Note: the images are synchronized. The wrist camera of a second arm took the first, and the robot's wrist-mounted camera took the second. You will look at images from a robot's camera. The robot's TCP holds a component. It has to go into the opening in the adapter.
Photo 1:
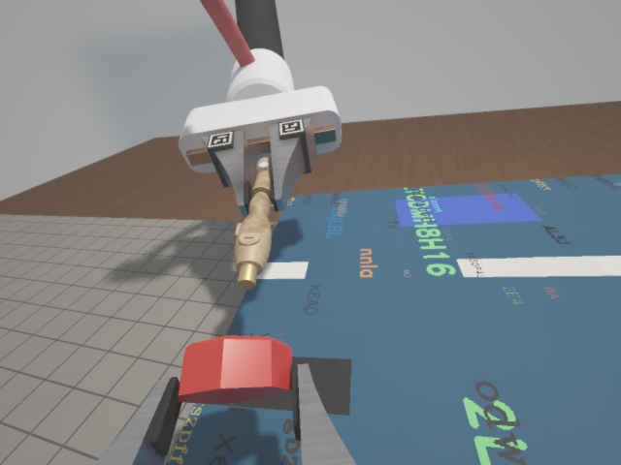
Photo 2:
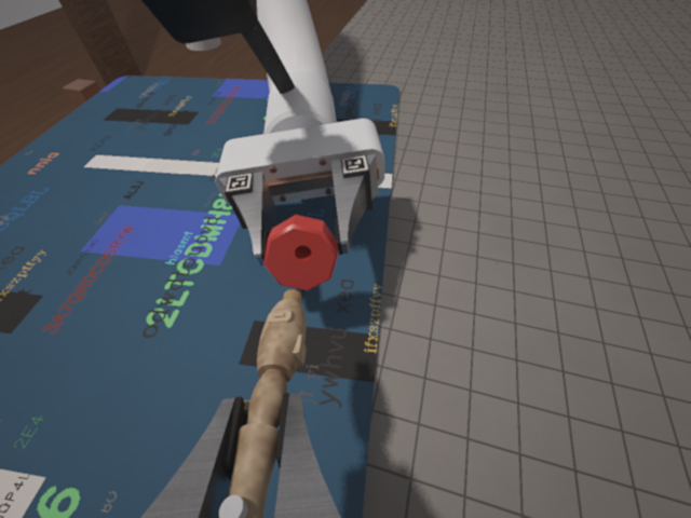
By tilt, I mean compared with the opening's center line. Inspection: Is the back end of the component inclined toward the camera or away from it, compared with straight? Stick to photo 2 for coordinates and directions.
The back end is inclined 11° away from the camera.

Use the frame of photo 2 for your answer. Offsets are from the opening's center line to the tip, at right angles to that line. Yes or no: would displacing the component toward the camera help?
Yes
